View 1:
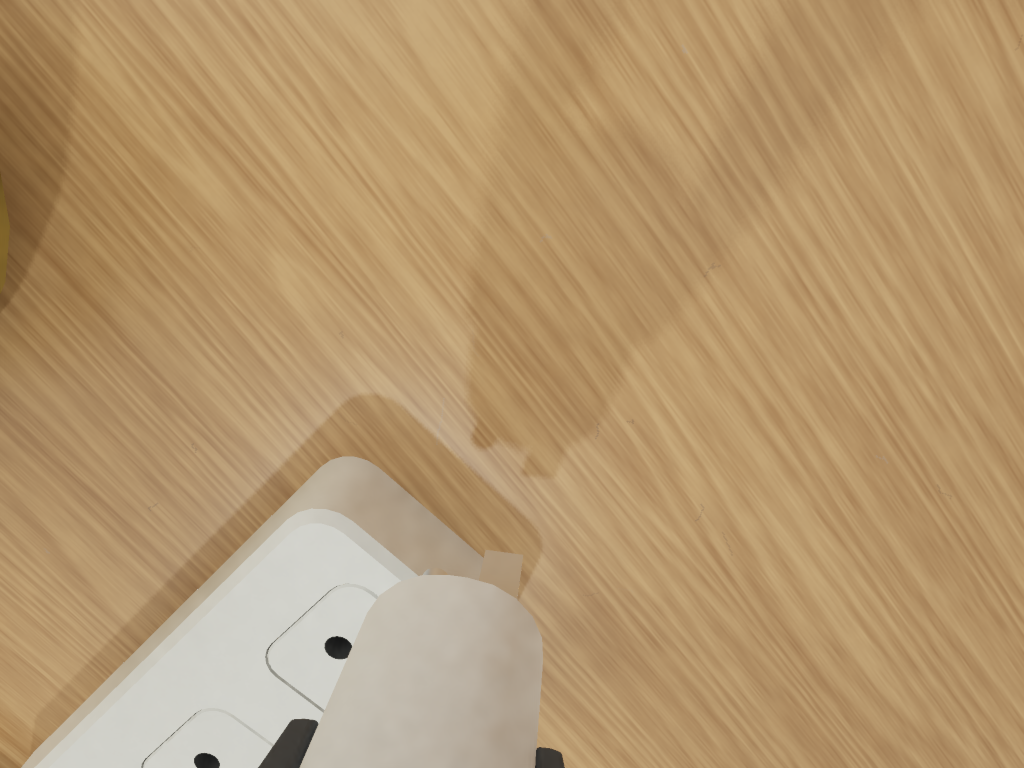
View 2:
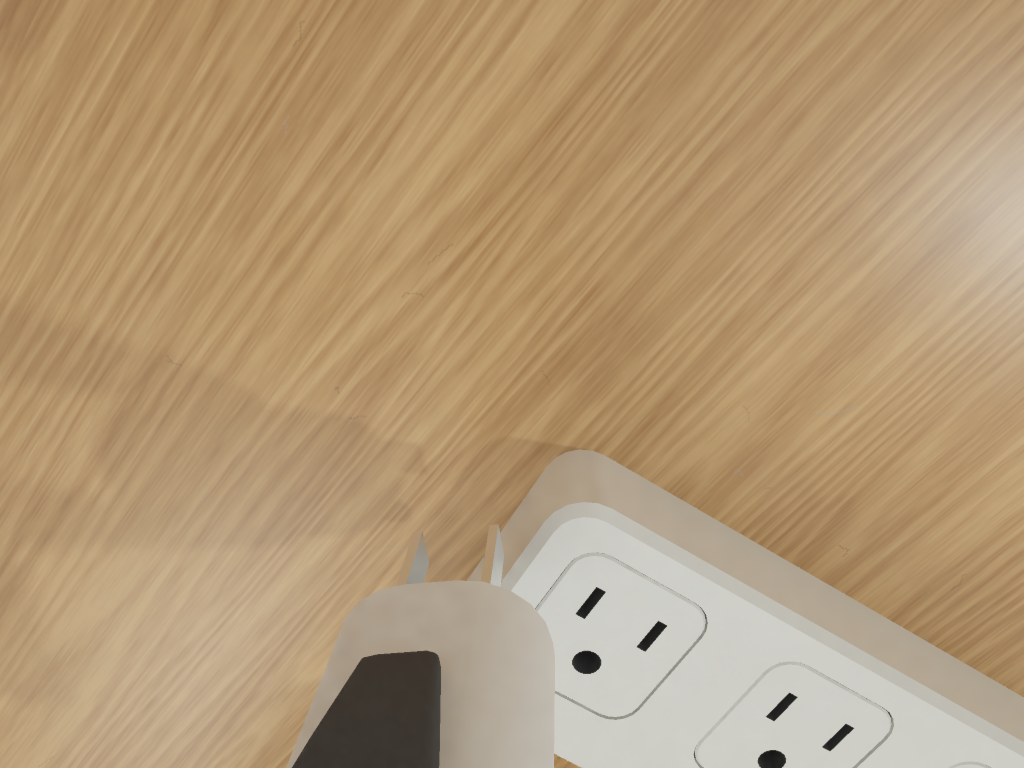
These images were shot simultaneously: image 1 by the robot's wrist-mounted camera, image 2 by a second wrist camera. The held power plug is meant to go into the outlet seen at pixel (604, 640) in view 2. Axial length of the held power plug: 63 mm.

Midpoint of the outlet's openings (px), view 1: (363, 667)
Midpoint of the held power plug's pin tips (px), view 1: (470, 582)
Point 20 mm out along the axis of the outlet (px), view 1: (332, 756)
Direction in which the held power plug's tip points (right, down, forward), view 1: [0.09, -0.34, 0.94]
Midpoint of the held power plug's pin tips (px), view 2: (464, 568)
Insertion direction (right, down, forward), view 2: [0.05, -0.35, 0.94]
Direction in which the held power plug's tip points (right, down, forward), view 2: [0.06, -0.39, 0.92]
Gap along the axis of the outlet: 1.6 mm
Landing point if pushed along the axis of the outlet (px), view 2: (465, 562)
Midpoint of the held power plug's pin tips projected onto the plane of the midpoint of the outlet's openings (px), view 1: (471, 577)
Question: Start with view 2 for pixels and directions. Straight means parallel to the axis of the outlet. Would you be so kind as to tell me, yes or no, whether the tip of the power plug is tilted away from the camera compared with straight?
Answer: No
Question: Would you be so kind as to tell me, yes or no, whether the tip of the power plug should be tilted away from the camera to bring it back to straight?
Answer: Yes
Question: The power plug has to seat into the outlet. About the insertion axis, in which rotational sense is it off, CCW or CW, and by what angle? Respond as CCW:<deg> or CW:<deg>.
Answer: CCW:39
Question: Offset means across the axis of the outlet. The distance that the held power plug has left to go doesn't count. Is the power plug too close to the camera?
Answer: Yes.
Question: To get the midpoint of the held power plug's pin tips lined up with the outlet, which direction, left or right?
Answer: Right
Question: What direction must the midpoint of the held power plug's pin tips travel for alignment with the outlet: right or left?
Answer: Right
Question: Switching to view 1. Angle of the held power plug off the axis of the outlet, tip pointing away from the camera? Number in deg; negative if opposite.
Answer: 0
